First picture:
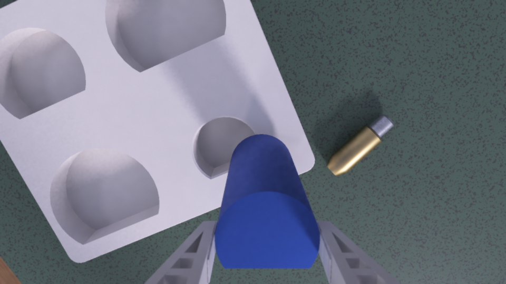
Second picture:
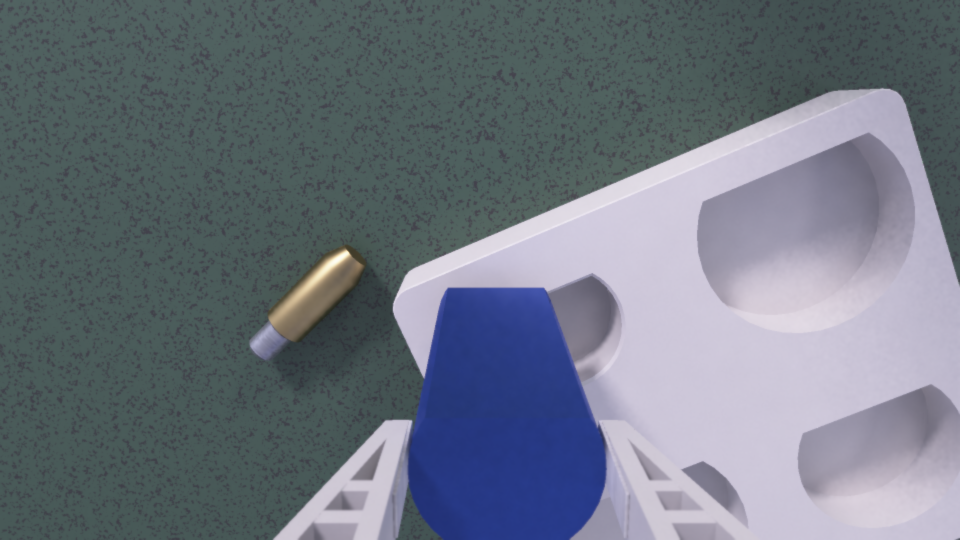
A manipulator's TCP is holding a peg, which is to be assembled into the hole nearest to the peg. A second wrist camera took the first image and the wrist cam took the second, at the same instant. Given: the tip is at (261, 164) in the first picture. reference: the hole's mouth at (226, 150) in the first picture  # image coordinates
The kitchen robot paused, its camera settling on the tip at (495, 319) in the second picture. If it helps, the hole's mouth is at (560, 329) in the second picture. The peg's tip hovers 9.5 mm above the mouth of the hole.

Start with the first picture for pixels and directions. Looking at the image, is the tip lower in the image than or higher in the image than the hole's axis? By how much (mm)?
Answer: Lower, 6.0 mm

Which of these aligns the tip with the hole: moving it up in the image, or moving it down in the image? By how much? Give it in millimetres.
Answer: Up, 6.0 mm

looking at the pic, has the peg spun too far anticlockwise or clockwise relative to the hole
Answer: clockwise

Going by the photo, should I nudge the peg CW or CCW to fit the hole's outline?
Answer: Nudge it 23° CCW.
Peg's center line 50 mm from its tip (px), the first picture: (263, 194)
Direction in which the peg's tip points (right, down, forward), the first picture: [0.00, -0.22, 0.98]
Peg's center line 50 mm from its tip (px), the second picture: (500, 379)
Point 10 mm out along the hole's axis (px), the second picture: (563, 339)
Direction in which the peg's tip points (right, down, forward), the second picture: [0.00, -0.22, 0.98]
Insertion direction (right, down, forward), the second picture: [0.00, -0.22, 0.98]
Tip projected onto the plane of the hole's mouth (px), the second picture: (495, 311)
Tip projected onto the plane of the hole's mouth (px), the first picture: (261, 159)
